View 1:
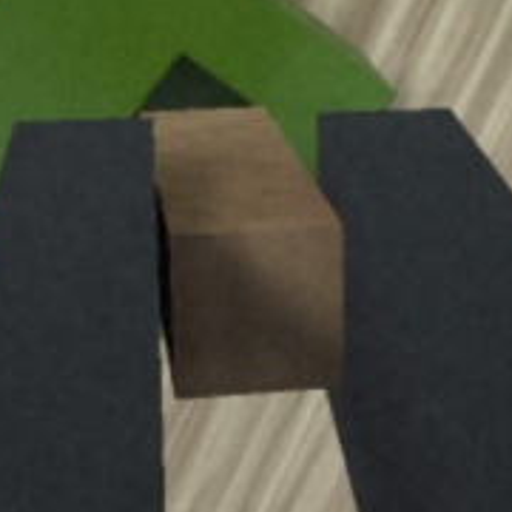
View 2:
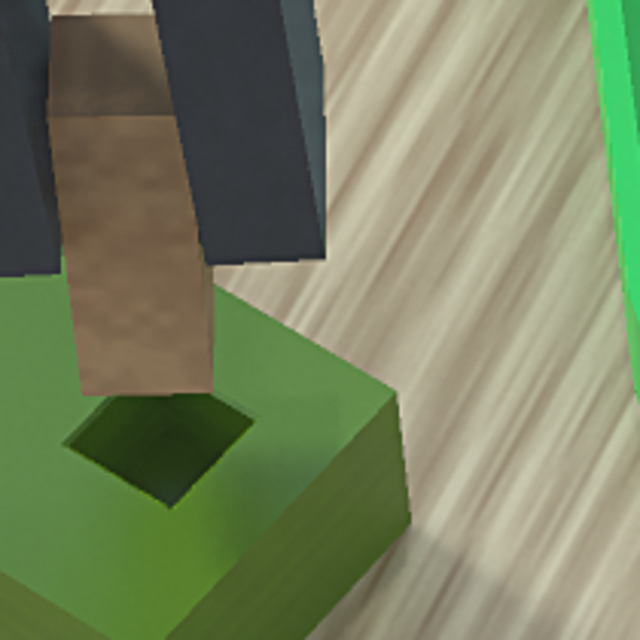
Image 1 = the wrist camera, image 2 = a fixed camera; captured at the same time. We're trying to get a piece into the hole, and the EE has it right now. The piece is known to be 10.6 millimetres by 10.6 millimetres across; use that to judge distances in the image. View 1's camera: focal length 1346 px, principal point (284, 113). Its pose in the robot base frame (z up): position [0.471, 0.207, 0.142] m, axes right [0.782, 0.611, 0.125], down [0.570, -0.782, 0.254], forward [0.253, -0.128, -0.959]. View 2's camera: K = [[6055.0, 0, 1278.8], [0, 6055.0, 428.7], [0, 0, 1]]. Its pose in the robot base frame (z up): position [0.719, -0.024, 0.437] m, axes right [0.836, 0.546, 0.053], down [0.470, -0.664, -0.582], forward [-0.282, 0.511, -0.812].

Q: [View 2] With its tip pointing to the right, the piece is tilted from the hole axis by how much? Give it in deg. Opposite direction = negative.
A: -2

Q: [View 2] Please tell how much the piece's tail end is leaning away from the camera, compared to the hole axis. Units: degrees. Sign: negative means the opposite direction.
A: 2

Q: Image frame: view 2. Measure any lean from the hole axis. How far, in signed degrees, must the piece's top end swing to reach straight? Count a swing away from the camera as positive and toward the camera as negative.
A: -2°
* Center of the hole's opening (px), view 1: (194, 133)
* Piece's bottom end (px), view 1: (204, 169)
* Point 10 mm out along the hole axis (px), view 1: (201, 164)
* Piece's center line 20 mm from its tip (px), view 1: (231, 240)
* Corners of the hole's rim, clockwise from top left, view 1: (182, 53), (275, 120), (205, 210), (112, 145)
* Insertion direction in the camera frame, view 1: [-0.12, -0.25, 0.96]
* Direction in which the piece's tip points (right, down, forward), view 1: [-0.15, -0.21, 0.96]
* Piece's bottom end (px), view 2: (148, 344)
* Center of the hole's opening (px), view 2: (161, 430)
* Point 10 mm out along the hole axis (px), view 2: (149, 360)
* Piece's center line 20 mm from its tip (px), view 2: (131, 186)
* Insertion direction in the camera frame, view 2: [-0.05, 0.58, 0.81]
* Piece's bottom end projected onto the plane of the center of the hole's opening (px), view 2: (163, 429)
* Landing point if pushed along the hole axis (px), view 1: (195, 132)
